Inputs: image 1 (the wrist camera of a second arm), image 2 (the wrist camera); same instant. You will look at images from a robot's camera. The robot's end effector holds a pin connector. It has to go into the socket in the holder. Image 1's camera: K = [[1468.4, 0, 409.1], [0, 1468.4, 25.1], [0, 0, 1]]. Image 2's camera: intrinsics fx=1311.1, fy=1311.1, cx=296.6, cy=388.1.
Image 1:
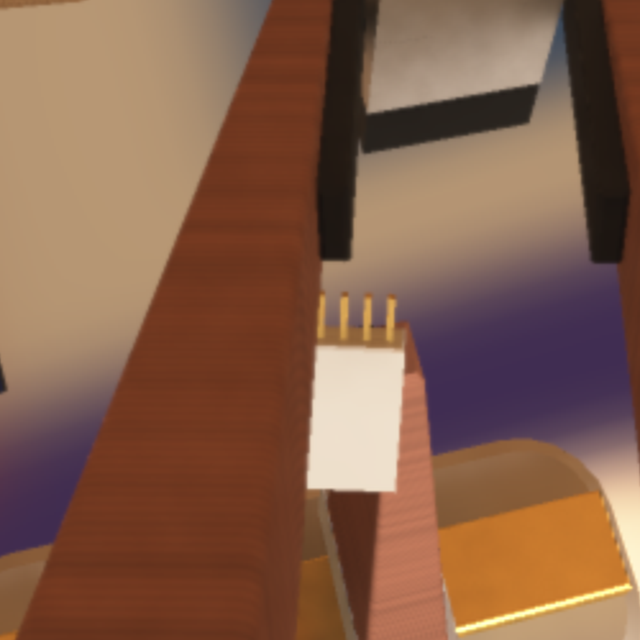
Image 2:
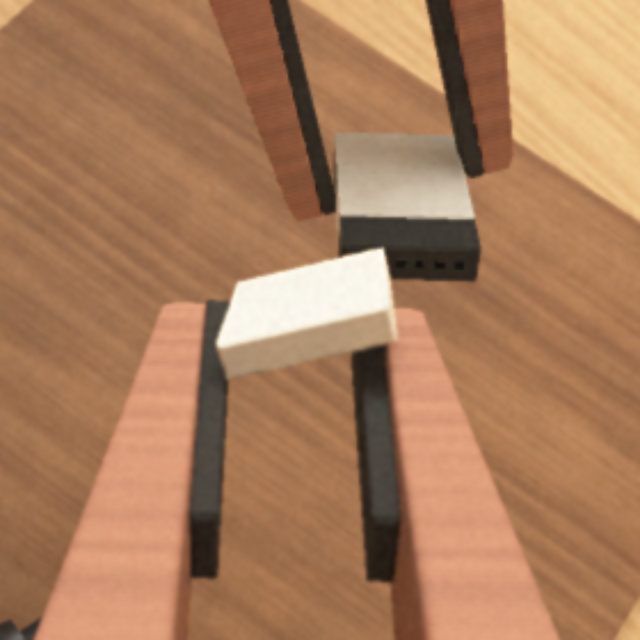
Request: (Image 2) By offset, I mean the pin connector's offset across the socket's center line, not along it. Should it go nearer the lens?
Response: No

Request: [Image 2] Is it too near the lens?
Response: Yes

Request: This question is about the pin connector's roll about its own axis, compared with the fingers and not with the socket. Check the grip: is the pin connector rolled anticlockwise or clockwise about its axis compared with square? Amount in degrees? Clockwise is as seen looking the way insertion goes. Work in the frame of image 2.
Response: Anticlockwise, 16°

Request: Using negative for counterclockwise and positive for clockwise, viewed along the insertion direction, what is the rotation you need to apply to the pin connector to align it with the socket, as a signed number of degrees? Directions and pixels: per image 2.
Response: +17°

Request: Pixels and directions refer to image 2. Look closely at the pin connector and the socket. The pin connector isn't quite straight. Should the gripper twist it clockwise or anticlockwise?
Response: clockwise

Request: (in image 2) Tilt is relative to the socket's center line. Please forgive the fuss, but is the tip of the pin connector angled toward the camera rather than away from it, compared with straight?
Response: No

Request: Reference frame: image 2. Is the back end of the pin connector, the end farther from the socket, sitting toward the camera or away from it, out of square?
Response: Toward the camera
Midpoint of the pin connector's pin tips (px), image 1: [333, 293]
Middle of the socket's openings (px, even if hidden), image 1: [440, 120]
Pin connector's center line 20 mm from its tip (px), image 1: [329, 416]
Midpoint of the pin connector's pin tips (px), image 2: [315, 266]
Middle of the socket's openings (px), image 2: [410, 265]
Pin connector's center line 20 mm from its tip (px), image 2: [310, 312]
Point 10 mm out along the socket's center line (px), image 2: [416, 308]
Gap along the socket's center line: 16 mm
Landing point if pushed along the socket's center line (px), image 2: [312, 196]
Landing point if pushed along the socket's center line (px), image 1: [339, 223]

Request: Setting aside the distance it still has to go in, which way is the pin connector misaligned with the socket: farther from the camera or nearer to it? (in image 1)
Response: Nearer

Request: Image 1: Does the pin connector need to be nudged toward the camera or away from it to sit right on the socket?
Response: Away from it
